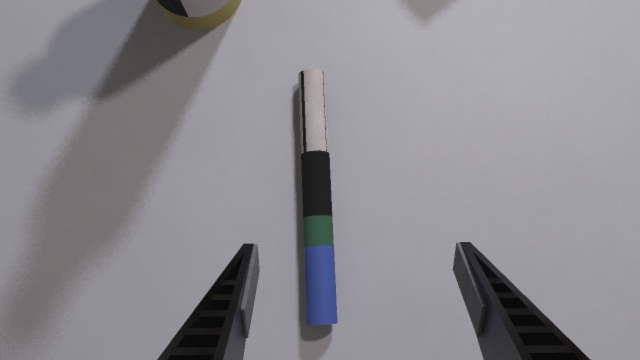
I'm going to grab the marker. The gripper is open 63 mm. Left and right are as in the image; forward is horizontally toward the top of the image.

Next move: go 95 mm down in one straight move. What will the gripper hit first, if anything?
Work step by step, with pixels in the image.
Path of the gripper's tip: (356, 256) to (345, 269)
Height above the table: 121 mm to 25 mm
Nothing is in the way.
Answer: Nothing
